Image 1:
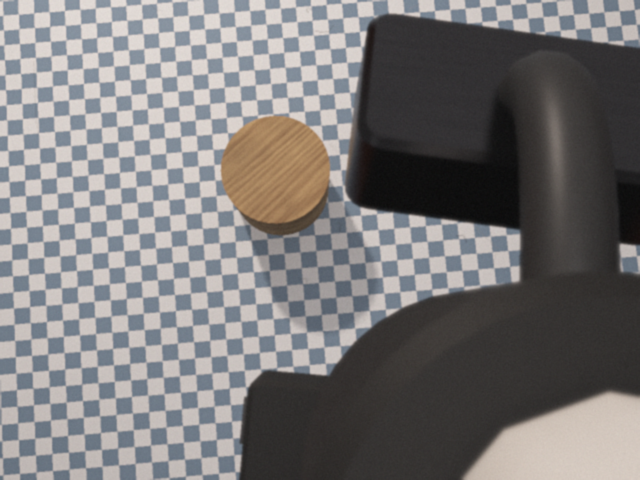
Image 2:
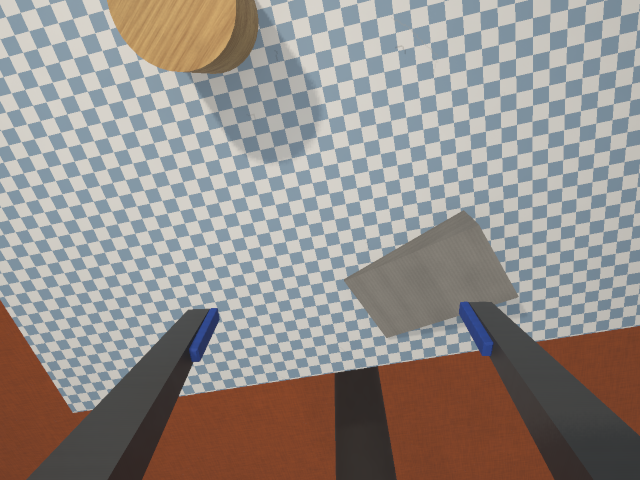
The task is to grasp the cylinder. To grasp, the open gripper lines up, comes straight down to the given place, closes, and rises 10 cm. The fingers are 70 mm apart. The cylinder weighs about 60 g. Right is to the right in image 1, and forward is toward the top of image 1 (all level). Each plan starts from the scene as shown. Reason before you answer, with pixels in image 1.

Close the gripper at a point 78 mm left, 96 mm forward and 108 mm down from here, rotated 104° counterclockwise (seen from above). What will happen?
Open fingertips: [219, 119] and [238, 253]
Their height above the table: 19 mm
Way in: clear.
The fingers overlap it by 30 mm from their tips.
They meet a corner or a slope.
That's too steep for friction to hold.
Answer: It slips out as the fingers close.

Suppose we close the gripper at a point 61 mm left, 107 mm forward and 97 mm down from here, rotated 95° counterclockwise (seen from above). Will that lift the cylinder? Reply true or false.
Open fingertips: [260, 230] and [262, 92]
Their height above the table: 30 mm
Way in: clear.
The fingers overlap it by 20 mm from their tips.
Width at the pads: 48 mm
Once gripped, the pads press on it about 15° from head-on.
Weight: about 60 g
Center of mass: [278, 179], 8 mm horizontally from the middle of where it's gripped
The pads can hold that.
Answer: true

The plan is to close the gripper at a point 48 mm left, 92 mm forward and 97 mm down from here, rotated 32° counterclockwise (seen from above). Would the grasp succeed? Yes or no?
Open fingertips: [222, 222] and [350, 159]
Their height above the table: 30 mm
Way in: clear.
The fingers overlap it by 19 mm from their tips.
Width at the pads: 48 mm
Once gripped, the pads press on it about 15° from head-on.
Weight: about 60 g
Center of mass: [278, 179], 8 mm horizontally from the middle of where it's gripped
The pads can hold that.
Answer: Yes

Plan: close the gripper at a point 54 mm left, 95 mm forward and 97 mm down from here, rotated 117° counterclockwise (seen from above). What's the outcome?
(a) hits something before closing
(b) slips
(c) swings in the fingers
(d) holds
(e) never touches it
Open fingertips: [250, 119] and [302, 249]
Their height above the table: 29 mm
Way in: clear.
The fingers overlap it by 20 mm from their tips.
Width at the pads: 50 mm
Once gripped, the pads press on it about 5° from head-on.
Weight: about 60 g
Center of mass: [278, 179], 2 mm horizontally from the middle of where it's gripped
The pads can hold that.
Answer: d

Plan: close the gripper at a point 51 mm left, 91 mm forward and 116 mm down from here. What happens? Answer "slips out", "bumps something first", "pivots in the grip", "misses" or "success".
Open fingertips: [216, 192] and [350, 204]
Their height above the table: 11 mm
Way in: clear.
The fingers overlap it by 38 mm from their tips.
Width at the pads: 49 mm
Once gripped, the pads press on it about 15° from head-on.
Weight: about 60 g
Center of mass: [278, 179], 7 mm horizontally from the middle of where it's gripped
The pads can hold that.
Answer: success
